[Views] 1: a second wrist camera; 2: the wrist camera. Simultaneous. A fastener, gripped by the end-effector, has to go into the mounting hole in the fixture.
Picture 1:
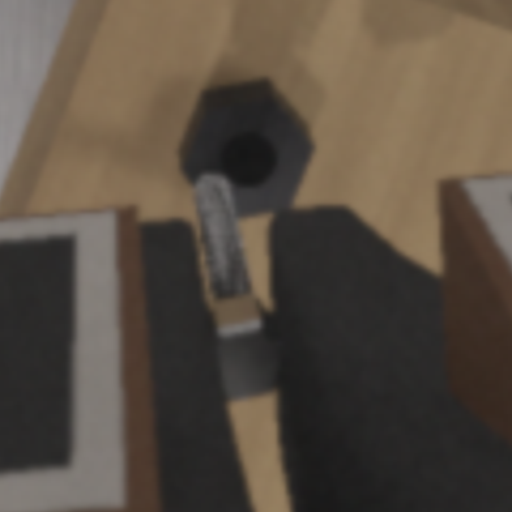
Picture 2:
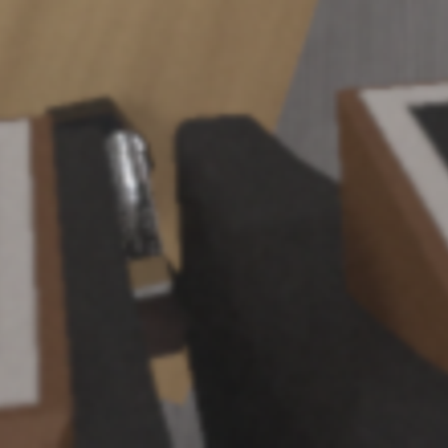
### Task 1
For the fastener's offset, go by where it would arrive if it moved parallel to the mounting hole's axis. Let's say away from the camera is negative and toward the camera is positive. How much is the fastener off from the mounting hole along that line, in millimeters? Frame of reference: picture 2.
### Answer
+1.8 mm
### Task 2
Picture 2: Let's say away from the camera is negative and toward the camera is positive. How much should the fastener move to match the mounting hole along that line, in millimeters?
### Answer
-1.8 mm
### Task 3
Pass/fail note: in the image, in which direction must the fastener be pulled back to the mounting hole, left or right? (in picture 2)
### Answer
Left
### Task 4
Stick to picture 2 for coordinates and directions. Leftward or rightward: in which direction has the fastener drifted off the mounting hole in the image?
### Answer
Rightward
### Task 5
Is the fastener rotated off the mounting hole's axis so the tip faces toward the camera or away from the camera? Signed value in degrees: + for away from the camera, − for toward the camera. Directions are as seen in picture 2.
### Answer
-5
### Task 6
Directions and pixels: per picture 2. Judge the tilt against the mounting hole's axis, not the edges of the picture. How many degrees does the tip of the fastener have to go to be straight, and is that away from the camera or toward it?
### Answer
5°, away from the camera
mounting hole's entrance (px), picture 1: (248, 160)
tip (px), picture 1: (212, 191)
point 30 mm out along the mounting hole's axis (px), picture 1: (327, 501)
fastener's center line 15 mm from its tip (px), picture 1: (236, 316)
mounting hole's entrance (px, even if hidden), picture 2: (89, 177)
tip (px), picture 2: (124, 147)
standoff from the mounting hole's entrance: 0.2 mm
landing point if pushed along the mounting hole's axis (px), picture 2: (123, 146)
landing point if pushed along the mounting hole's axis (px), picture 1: (212, 190)
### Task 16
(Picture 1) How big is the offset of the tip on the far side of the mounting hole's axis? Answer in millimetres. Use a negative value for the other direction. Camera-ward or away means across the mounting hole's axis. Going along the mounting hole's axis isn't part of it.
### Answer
+1.7
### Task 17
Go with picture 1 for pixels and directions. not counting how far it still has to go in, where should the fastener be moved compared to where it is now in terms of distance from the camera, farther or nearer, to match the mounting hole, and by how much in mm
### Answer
nearer, 1.7 mm
